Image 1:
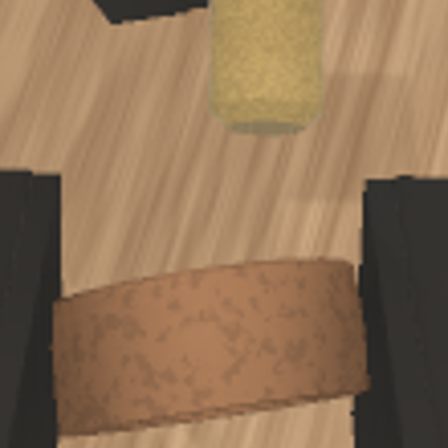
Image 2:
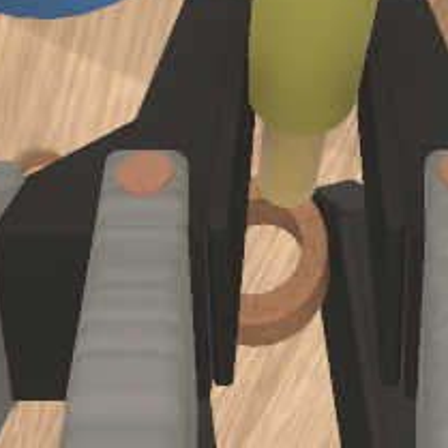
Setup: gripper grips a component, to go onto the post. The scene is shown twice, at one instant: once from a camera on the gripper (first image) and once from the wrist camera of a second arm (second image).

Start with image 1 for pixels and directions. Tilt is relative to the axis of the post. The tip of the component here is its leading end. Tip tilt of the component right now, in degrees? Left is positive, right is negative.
+9°

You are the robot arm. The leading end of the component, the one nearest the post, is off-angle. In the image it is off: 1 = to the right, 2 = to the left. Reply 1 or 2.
2

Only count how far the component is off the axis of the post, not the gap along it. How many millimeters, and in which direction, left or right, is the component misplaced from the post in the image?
3.9 mm, left

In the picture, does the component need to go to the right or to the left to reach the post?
It needs to go to the right.

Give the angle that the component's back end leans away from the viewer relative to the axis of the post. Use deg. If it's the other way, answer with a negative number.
0

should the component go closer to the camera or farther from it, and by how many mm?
farther from the camera, 2.0 mm

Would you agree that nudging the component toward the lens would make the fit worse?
Yes
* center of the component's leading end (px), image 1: (202, 285)
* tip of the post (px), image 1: (265, 128)
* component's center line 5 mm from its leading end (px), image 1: (212, 369)
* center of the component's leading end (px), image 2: (255, 244)
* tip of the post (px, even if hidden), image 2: (286, 183)
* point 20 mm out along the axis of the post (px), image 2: (274, 258)
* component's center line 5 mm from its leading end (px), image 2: (259, 261)
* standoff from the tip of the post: 10.2 mm
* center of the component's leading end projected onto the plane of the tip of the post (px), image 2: (260, 204)
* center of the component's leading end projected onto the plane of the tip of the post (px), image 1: (206, 121)

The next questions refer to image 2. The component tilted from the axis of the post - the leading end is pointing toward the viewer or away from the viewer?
toward

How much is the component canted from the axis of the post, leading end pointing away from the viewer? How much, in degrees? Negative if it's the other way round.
-3
